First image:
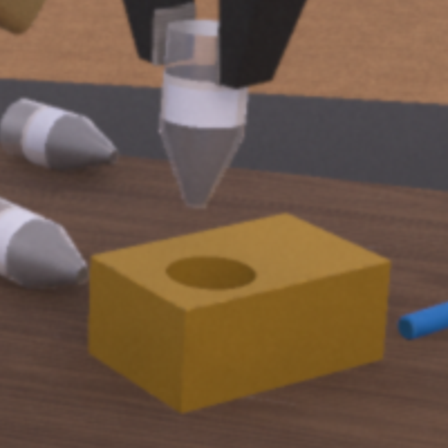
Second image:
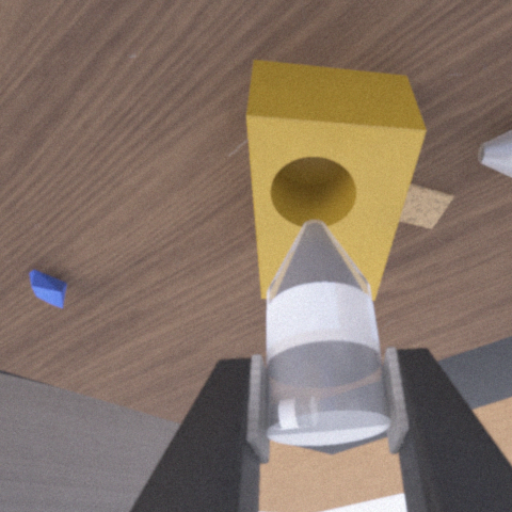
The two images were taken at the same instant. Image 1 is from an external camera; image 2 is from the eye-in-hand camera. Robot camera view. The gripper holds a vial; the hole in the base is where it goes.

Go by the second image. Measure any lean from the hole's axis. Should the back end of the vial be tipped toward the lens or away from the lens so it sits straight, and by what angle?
Toward the lens, 4°

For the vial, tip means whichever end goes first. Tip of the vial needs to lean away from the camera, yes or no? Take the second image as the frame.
Yes

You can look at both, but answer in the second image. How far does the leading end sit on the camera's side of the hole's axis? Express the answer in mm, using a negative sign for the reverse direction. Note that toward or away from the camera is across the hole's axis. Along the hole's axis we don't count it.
8.2

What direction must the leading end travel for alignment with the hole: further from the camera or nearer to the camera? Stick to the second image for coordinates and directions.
further

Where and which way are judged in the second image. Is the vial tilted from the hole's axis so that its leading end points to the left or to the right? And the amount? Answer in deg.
left, 1 degree
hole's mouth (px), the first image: [210, 272]
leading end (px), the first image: [195, 205]
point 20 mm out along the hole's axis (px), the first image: [213, 213]
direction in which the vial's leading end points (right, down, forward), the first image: [-0.03, 0.97, 0.26]
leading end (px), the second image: [314, 227]
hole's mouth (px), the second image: [313, 195]
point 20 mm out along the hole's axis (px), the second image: [315, 237]
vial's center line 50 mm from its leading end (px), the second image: [327, 400]
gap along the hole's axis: 24.8 mm
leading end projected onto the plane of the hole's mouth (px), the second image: [311, 174]
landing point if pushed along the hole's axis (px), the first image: [192, 278]
